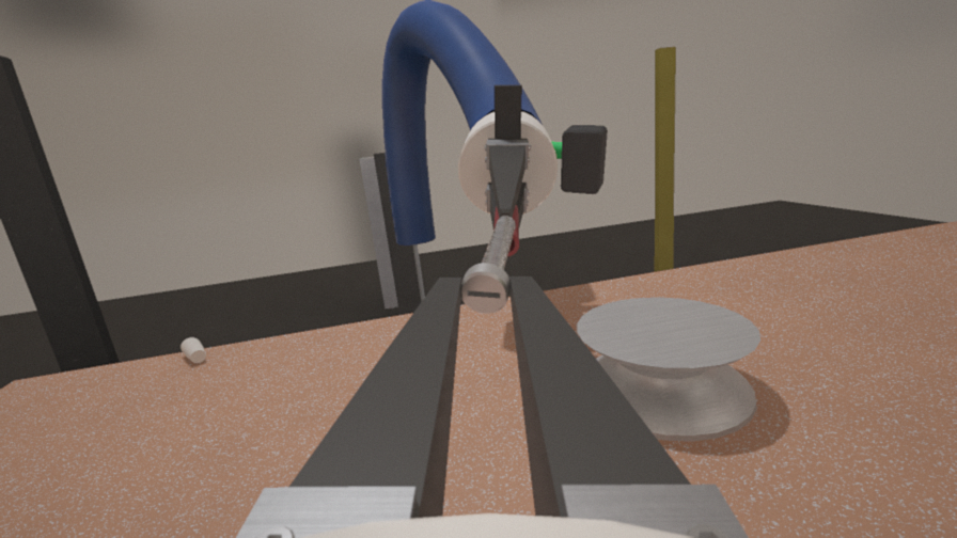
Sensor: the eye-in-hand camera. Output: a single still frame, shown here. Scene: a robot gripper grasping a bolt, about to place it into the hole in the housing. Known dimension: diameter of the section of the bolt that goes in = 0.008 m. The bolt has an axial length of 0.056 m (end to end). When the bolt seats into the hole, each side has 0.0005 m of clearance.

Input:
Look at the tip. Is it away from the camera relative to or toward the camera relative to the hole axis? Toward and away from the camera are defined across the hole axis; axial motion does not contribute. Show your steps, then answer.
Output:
Tip at [506, 224], hole at [505, 244]
Gap along the axis ≈ 21.3 mm
Pushed straight in, it lands at [506, 206]
Its miss has a component of 38.1 px toward the camera
Scale that way ≈ 2.0 px/mm
Offset = 38.1 / 2.0 = 19.0 mm
Answer: Toward
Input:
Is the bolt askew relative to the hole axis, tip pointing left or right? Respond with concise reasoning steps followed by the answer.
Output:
Tip at [506, 224]
50 mm back along its center line: [486, 285]
If it were straight, that would be at [504, 285]
The difference has a component of 17.5 px left
At about 3.16 px/mm, that's 17.5 / 3.16 = 5.5 mm
Its rear end leans asin(5.5 / 50) = 6° that way, so its tip points right
Answer: Right
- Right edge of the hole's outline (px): [515, 244]
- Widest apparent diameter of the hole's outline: 19 px
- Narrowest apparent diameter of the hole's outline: 17 px
